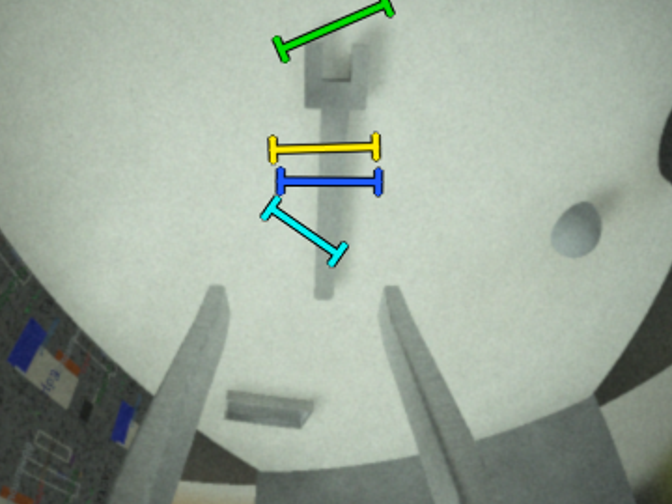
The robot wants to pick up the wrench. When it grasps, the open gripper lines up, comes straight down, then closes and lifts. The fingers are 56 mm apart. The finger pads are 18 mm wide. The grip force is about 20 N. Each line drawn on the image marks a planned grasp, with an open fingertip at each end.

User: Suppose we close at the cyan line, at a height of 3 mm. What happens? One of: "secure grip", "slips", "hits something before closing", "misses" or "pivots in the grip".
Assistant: hits something before closing
